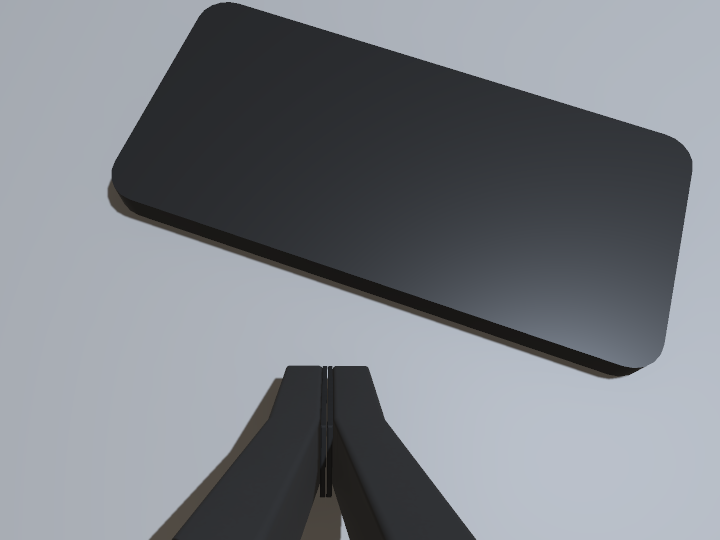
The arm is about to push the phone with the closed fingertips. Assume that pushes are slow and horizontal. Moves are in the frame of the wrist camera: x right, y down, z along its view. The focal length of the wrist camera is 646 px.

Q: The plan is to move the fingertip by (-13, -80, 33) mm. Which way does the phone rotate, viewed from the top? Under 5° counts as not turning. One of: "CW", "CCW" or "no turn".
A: CW

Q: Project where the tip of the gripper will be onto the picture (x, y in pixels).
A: (291, 115)
